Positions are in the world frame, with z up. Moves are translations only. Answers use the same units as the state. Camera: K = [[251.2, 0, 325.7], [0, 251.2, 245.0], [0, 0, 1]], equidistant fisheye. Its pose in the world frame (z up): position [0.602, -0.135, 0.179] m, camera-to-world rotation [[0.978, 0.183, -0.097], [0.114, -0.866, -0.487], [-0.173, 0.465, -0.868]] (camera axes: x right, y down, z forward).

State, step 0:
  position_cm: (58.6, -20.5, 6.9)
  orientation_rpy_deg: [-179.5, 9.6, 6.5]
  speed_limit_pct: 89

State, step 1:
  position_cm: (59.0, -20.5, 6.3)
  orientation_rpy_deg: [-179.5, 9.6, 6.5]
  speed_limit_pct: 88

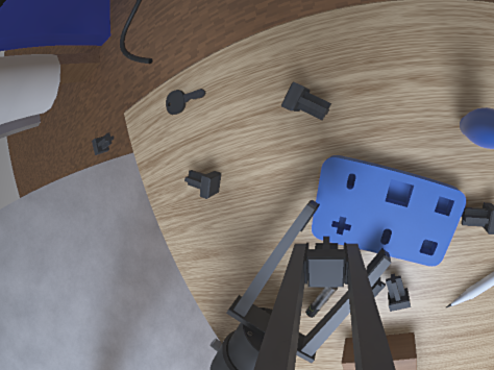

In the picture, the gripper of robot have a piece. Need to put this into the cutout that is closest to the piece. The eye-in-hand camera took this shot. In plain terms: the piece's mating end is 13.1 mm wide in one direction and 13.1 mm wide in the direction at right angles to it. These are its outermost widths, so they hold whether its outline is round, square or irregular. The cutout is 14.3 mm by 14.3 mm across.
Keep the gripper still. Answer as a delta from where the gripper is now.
(0.0, 0.0, 0.0)

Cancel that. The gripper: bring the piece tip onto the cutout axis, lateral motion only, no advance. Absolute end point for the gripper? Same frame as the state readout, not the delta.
(59.4, -20.8, 6.3)
